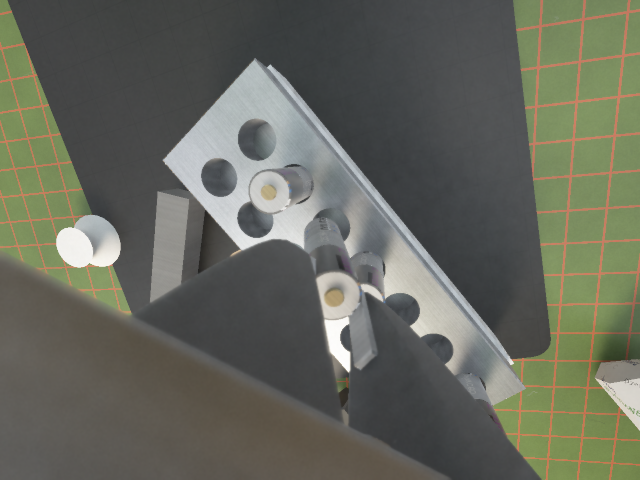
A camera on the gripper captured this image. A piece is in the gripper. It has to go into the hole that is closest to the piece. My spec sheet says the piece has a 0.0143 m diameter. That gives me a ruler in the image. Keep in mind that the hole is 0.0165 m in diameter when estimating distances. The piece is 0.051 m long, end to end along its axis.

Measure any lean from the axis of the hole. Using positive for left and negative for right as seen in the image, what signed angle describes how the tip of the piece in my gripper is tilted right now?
12°
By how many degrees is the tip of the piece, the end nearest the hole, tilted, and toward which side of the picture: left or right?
12° to the left
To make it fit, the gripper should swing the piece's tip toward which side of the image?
Right
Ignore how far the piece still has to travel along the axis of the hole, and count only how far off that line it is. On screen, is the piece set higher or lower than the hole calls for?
lower
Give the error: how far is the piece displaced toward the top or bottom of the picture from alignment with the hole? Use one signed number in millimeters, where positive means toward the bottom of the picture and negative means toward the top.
+1.1 mm
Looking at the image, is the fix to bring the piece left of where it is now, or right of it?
The fix is to bring it right.
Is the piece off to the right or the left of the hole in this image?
The left
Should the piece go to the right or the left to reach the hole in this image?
The right
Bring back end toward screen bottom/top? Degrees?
Toward screen top, 4°
